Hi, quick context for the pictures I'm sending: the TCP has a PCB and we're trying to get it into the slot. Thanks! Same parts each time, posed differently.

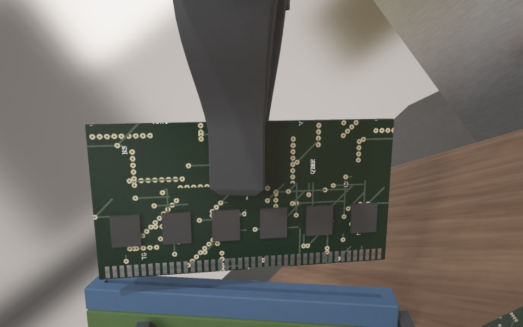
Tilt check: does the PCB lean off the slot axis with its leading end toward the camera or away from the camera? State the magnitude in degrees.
0°
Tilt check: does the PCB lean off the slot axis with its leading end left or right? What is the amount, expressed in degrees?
0°
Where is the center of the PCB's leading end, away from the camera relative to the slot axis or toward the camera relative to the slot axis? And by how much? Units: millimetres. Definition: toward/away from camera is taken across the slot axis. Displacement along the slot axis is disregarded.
2 mm toward
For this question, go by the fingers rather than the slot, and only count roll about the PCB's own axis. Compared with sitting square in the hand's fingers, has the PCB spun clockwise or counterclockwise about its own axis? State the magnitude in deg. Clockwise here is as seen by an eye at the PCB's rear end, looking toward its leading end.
15° counterclockwise
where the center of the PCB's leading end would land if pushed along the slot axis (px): (249, 291)

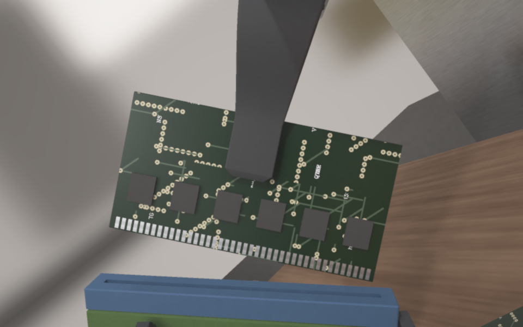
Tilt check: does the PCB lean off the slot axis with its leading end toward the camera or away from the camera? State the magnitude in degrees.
8° toward
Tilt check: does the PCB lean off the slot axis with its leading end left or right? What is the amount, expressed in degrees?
12° left
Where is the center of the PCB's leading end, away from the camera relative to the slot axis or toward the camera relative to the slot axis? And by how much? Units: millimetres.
6 mm away
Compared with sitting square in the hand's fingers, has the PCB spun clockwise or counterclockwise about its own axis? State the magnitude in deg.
0°
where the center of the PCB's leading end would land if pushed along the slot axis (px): (240, 278)

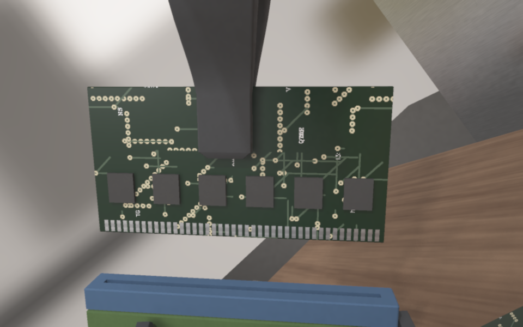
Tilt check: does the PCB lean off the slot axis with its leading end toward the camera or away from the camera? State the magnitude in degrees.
0°
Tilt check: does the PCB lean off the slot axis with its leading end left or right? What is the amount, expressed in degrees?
0°
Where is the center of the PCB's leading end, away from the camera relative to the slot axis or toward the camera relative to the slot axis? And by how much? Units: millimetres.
0 mm
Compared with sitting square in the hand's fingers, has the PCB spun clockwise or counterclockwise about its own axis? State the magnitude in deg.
0°
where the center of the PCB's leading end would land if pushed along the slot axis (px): (237, 288)

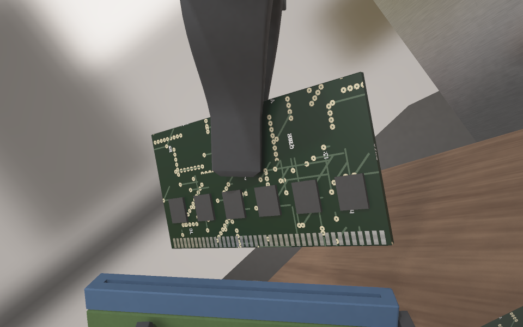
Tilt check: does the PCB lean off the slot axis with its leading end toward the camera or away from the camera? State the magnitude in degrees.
12° toward
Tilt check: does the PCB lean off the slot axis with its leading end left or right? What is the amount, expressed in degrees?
10° right
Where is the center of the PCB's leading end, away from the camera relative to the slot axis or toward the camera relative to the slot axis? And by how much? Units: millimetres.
5 mm away
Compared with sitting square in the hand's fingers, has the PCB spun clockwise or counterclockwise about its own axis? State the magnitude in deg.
30° clockwise
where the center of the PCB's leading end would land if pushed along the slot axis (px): (260, 279)

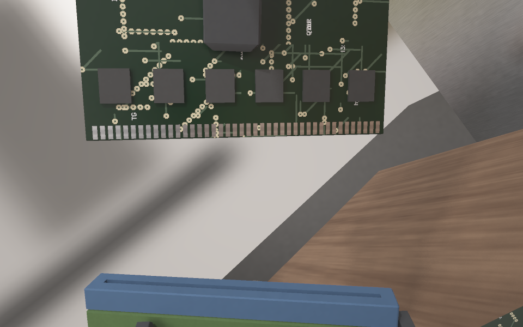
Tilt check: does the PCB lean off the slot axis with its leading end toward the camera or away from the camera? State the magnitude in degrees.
3° toward
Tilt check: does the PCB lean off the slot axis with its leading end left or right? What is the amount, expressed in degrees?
0°
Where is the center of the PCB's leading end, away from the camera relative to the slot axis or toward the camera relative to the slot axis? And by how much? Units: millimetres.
1 mm away
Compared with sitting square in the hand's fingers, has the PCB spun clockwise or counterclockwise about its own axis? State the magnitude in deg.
17° counterclockwise
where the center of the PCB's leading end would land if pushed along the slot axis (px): (245, 285)

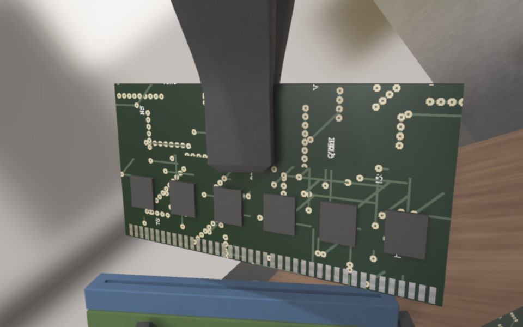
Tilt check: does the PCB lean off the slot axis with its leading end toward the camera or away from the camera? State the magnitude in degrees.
0°
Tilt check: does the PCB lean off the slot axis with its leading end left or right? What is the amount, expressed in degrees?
0°
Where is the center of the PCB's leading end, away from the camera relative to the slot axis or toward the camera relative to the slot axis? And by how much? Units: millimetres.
21 mm toward
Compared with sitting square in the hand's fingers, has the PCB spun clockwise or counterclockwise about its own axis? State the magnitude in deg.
16° clockwise

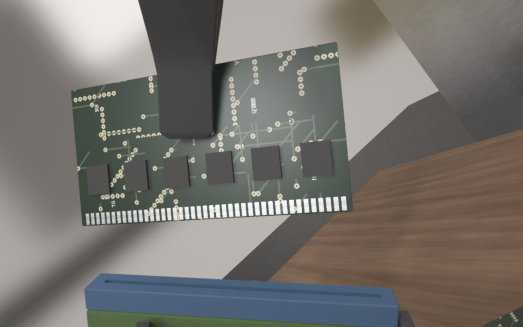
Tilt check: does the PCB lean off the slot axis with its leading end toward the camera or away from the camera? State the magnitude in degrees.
13° toward
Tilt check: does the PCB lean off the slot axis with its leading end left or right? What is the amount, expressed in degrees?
4° right
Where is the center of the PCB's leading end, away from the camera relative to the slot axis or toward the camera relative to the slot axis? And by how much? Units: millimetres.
1 mm toward
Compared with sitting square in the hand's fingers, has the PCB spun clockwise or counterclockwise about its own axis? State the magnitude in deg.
21° clockwise
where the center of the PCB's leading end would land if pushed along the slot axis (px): (205, 291)
